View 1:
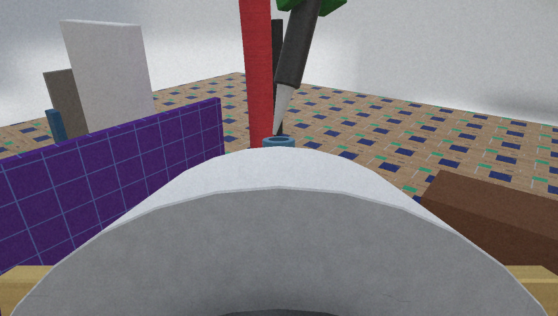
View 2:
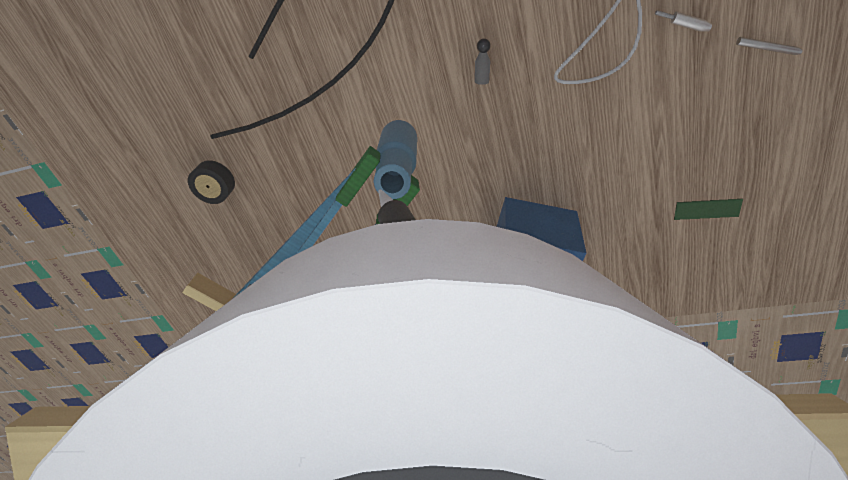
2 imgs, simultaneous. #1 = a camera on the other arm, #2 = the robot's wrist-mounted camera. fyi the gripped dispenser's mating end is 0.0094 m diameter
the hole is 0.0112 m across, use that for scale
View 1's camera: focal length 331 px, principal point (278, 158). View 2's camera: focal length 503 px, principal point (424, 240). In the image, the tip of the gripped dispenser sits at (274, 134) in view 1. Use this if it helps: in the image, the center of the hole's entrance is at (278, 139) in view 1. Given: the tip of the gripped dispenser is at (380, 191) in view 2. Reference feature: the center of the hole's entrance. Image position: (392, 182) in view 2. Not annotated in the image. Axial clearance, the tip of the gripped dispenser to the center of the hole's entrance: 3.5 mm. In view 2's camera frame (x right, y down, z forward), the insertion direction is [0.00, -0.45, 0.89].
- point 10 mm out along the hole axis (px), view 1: (278, 120)
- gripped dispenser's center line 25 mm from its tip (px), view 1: (286, 86)
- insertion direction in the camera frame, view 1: [0.01, 0.97, 0.24]
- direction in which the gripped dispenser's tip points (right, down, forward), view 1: [-0.25, 0.97, 0.09]
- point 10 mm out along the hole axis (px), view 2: (390, 189)
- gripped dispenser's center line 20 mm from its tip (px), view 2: (390, 208)
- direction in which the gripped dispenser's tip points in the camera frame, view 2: [-0.29, -0.46, 0.84]
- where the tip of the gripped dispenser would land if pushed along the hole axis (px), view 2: (380, 188)
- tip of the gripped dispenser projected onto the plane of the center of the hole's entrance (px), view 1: (274, 141)
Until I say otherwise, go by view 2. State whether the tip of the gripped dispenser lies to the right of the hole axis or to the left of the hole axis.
left
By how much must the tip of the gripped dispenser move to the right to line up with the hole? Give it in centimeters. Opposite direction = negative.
0.47
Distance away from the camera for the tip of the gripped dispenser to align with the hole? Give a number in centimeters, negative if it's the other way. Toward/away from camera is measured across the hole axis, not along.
-0.42
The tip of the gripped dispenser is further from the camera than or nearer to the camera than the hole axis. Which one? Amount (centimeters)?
0.42 cm further
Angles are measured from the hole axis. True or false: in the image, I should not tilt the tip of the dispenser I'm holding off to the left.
True
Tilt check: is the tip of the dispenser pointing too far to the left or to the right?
left
